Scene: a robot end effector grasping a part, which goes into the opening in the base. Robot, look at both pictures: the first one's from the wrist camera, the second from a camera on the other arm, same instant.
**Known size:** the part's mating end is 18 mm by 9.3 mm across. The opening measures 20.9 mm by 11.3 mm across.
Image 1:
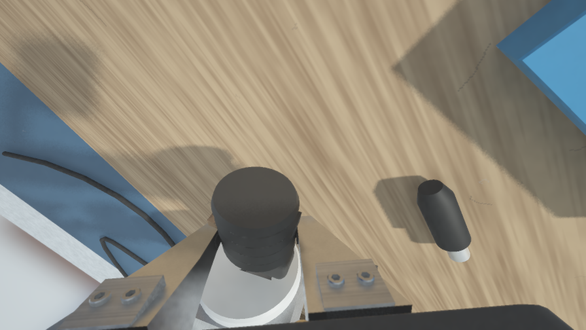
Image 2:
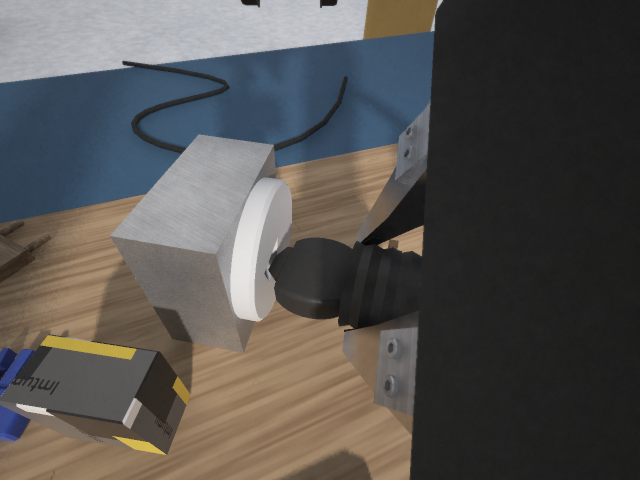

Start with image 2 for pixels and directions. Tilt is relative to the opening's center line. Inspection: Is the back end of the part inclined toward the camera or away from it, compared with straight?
The back end is inclined 7° toward the camera.
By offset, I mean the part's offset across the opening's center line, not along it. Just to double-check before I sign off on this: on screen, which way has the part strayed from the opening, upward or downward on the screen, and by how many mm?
Downward, 1.3 mm
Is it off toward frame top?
No
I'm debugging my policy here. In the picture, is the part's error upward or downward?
Downward
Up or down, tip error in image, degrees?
Up 2°
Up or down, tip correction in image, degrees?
Down 2°
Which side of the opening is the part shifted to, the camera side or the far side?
The camera side, 1.5 mm.
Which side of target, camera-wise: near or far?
Near.
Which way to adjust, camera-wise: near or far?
Far.
